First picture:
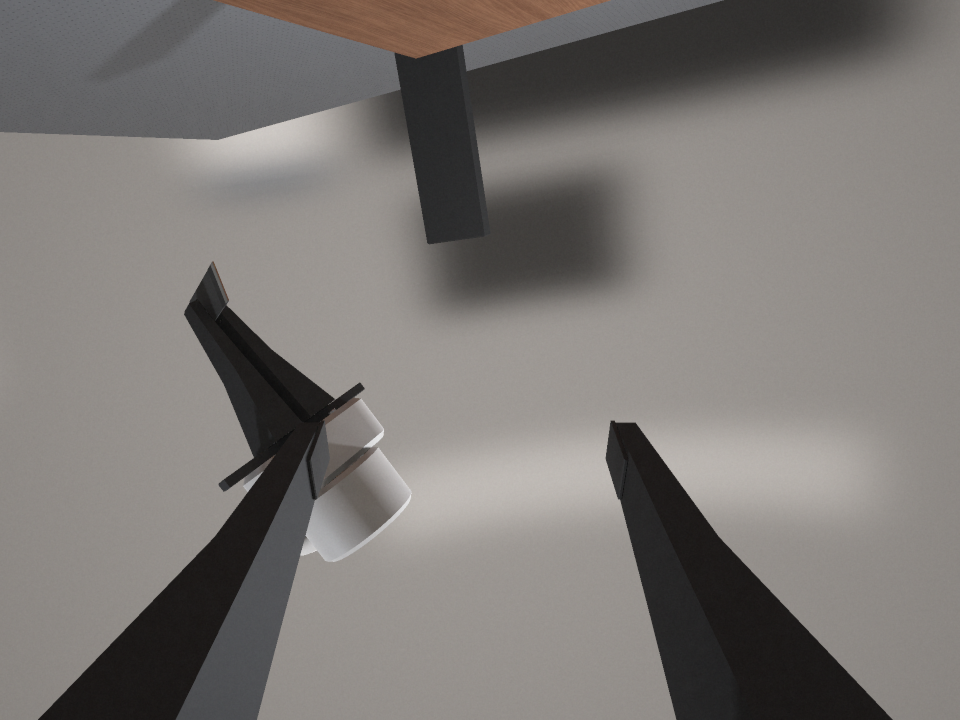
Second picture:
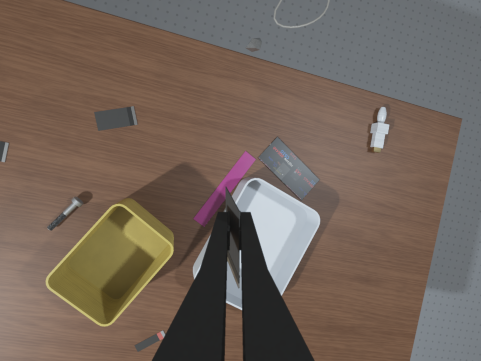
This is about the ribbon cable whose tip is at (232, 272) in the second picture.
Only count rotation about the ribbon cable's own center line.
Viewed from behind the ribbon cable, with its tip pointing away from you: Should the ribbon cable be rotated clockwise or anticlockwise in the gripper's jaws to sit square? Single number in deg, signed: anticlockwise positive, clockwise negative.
-17
